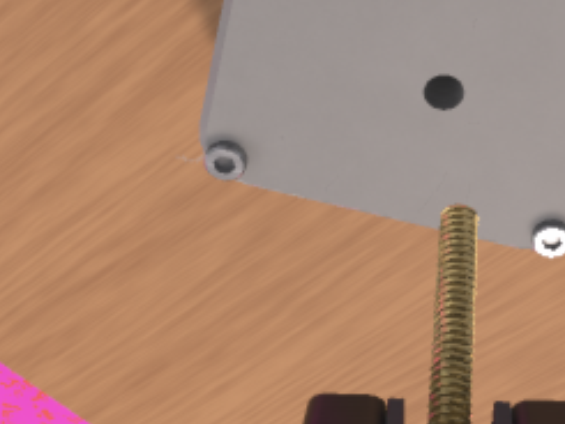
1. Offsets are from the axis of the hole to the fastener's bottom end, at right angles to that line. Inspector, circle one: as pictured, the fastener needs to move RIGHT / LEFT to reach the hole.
Left

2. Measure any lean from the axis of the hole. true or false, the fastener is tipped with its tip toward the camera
true

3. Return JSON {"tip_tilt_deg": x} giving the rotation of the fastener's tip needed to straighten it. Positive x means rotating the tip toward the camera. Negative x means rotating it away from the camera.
{"tip_tilt_deg": -14}

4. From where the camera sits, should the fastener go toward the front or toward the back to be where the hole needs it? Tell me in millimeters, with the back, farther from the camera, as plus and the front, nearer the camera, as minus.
+1.1 mm

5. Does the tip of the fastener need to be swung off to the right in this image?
No.

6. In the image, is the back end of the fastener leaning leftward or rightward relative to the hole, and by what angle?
Leftward, 3°
